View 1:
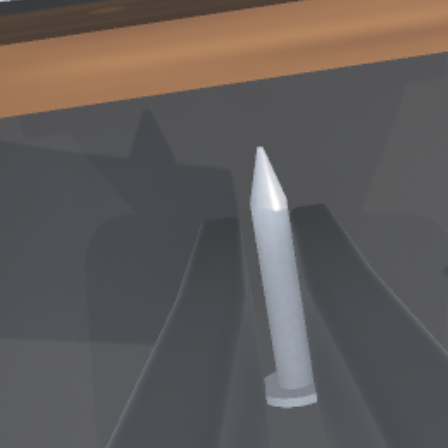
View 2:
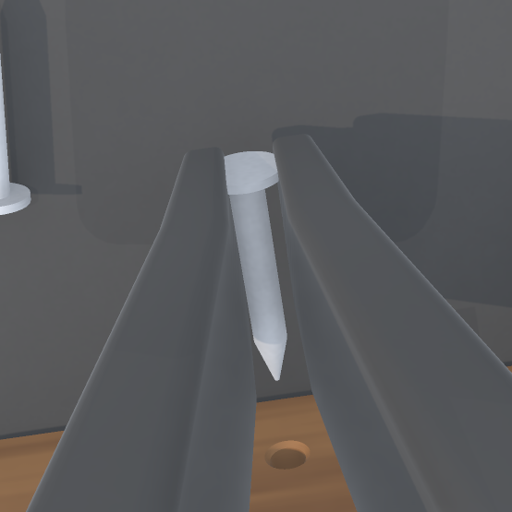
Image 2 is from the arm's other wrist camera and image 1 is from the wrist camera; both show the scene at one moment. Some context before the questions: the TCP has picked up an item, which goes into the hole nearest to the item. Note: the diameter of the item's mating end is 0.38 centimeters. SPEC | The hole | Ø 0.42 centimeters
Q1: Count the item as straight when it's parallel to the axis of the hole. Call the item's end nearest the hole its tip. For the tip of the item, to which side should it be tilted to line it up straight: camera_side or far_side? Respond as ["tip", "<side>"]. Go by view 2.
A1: ["tip", "camera_side"]
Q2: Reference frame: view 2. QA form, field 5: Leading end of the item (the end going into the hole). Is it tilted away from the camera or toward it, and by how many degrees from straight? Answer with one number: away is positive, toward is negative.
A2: 5°
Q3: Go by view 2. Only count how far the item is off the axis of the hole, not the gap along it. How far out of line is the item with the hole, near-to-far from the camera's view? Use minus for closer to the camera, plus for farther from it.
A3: +0.6 mm
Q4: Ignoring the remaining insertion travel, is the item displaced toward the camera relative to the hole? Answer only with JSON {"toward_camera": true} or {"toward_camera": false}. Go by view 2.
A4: {"toward_camera": false}
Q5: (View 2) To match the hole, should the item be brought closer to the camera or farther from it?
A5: Closer
